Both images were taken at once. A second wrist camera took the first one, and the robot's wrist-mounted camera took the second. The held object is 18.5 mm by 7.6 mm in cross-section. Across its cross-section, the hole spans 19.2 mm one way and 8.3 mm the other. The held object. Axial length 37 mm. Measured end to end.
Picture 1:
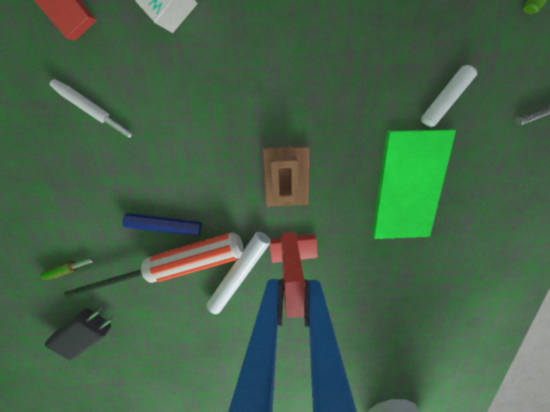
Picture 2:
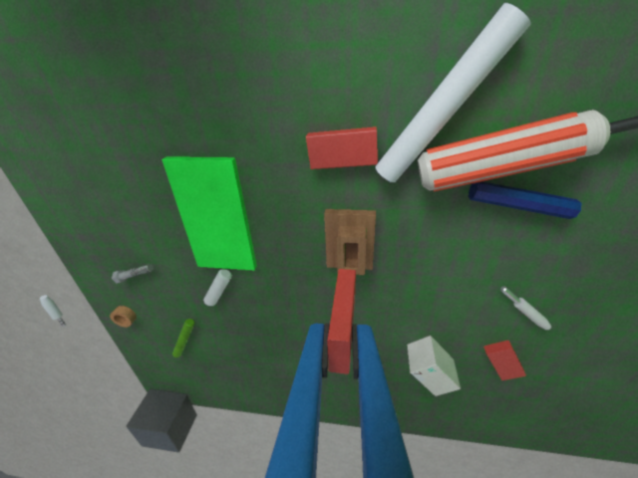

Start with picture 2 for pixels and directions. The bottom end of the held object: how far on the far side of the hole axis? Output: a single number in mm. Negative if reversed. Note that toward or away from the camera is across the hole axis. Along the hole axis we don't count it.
-20

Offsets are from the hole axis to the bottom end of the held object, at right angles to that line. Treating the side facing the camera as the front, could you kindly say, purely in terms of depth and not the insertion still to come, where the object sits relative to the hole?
In front of it

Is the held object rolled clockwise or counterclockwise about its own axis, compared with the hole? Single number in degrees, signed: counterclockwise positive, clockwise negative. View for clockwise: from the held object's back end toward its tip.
-1
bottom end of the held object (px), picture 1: (288, 247)
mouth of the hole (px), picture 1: (285, 182)
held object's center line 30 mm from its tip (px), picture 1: (293, 287)
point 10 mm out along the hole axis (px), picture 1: (286, 187)
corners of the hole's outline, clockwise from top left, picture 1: (278, 168), (291, 168), (291, 195), (279, 195)
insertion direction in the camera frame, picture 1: [-0.03, -0.40, 0.91]
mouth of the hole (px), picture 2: (351, 256)
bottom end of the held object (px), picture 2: (347, 285)
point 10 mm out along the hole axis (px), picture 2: (350, 266)
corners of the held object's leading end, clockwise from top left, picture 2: (338, 268), (356, 269), (354, 300), (338, 299)
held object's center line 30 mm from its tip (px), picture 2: (340, 340)
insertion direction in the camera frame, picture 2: [0.14, -0.55, 0.83]
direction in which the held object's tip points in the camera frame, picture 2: [0.14, -0.55, 0.83]
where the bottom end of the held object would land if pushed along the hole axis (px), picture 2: (353, 229)
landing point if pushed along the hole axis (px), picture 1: (284, 209)
